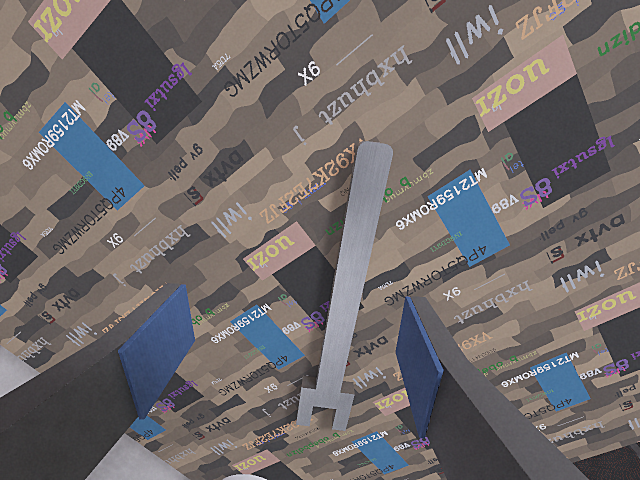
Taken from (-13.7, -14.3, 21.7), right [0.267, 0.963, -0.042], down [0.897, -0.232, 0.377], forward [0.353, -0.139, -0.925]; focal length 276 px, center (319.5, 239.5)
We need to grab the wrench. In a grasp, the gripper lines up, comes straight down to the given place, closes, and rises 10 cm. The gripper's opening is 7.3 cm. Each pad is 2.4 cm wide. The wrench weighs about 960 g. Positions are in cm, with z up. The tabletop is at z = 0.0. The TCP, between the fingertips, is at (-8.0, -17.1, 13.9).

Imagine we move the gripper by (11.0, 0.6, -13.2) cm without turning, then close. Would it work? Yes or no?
Yes
